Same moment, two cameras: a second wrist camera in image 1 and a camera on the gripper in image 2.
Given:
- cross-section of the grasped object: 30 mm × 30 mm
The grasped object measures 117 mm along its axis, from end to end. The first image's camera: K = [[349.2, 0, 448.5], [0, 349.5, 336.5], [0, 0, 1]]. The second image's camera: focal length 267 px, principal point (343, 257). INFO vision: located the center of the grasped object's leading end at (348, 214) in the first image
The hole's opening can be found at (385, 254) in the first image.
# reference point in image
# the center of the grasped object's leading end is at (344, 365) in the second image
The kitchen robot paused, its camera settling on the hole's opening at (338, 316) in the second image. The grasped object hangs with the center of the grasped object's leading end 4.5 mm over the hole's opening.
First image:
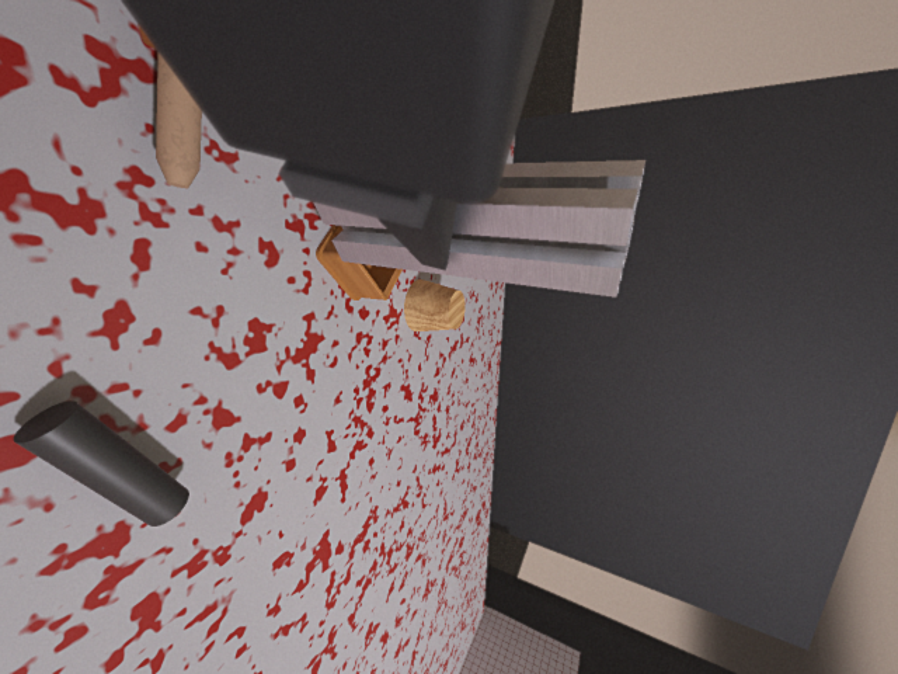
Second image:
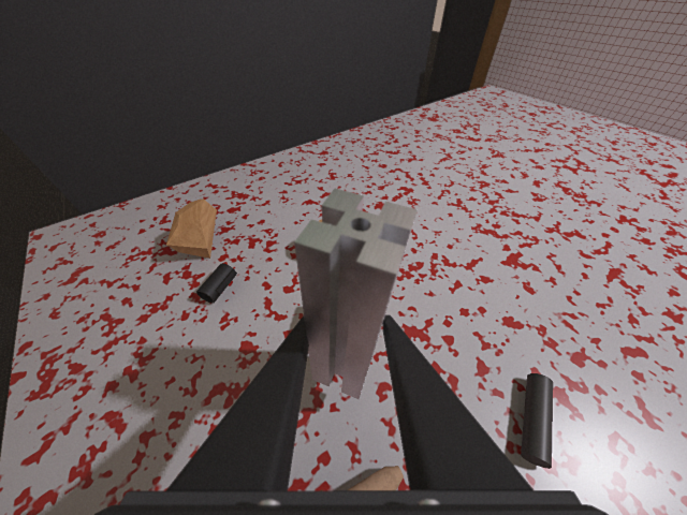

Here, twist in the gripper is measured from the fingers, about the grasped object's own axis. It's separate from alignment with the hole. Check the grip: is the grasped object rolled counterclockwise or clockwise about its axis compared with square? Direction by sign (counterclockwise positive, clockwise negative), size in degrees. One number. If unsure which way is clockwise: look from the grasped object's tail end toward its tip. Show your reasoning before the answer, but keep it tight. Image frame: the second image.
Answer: Across its tip, its midline runs from (322, 356) to (366, 375)
Square in the fingers, that would run from (320, 365) to (367, 366)
So it's rolled about 21° clockwise
So: -21
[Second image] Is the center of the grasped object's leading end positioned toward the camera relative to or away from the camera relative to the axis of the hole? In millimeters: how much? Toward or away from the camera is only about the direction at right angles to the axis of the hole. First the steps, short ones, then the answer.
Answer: The second image: tip at (344, 365), hole at (338, 316)
The first image: tip at (348, 214), hole at (385, 254)
Let g be the gap along the axis, d the offset away from the second image's camera, and s the offset to the right in the second image
s ≈ 2.2 mm
In the second image it looks -30.7 mm out along the axis: 0.49 g + 0.87 d - 0.01 s = -30.7
In the first image it looks -16.5 mm out along the axis: 0.8 g + 0.52 d - 0.3 s = -16.5
Solving: g = 4.9 mm, d = -38.0 mm
So: Toward, 38.0 mm
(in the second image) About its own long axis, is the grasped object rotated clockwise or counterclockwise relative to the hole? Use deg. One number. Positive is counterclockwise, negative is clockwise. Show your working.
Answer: Across its tip, its midline runs from (322, 356) to (366, 375)
Matched to the hole, that would run from (320, 361) to (367, 370)
So it's rolled about 12° clockwise
So: -12
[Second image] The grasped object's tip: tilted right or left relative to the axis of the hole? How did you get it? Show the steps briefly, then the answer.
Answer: Tip at (344, 365)
50 mm back along its center line: (348, 327)
If it were straight, that would be at (342, 329)
The difference has a component of 5.8 px right
At about 2.03 px/mm, that's 5.8 / 2.03 = 2.9 mm
Its tail end leans asin(2.9 / 50) = 3° that way, so its tip points left
So: Left
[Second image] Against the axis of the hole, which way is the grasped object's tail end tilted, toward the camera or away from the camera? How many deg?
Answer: Away, 1 degree
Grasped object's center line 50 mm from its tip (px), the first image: (444, 219)
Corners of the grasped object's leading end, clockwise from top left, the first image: (311, 199), (354, 166), (377, 227), (342, 261)
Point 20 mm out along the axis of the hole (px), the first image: (415, 255)
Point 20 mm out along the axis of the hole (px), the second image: (337, 301)
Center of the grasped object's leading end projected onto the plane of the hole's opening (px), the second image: (344, 368)
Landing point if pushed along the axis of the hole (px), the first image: (341, 214)
